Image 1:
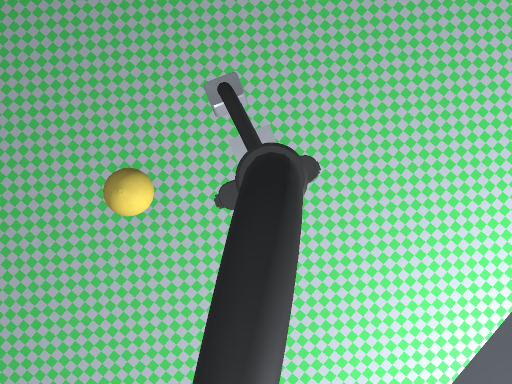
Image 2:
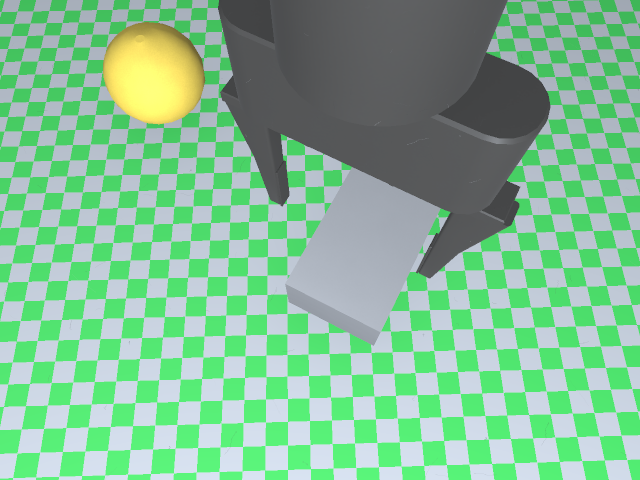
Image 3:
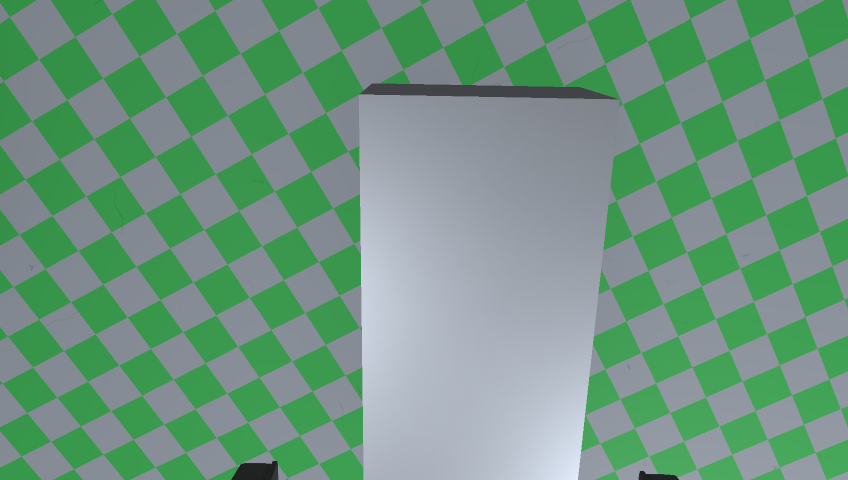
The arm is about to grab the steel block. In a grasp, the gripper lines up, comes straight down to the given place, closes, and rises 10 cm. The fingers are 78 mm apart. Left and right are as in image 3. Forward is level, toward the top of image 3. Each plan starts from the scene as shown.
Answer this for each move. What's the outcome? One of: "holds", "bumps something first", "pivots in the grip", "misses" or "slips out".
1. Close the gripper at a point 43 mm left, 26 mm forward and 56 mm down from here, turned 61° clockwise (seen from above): bumps something first
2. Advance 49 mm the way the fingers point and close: pivots in the grip
